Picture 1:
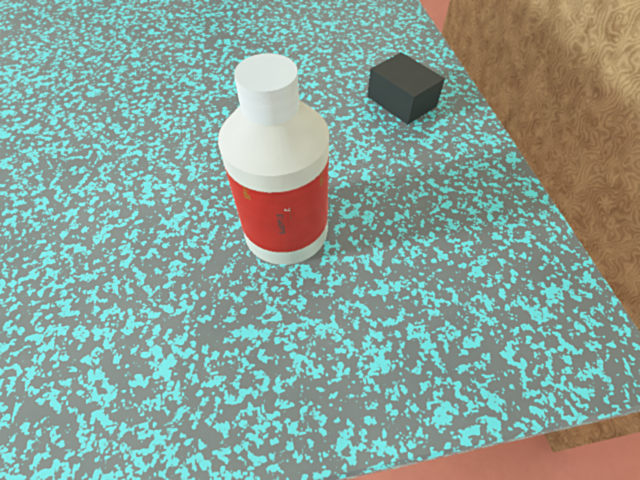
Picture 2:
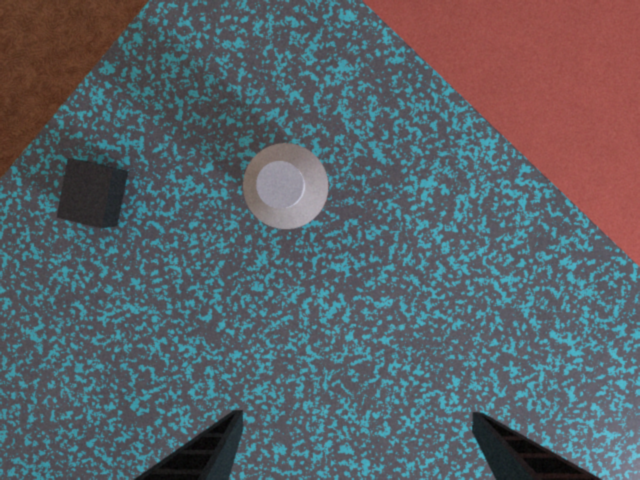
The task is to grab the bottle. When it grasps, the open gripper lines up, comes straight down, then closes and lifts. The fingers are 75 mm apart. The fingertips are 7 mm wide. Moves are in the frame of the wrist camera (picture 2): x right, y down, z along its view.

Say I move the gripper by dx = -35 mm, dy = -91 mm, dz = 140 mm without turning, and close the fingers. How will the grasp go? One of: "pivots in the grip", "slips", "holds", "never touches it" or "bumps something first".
holds

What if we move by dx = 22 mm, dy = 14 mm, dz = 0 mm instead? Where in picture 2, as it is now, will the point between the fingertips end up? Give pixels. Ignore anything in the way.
(425, 464)

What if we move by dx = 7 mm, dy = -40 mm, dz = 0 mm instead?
(380, 299)
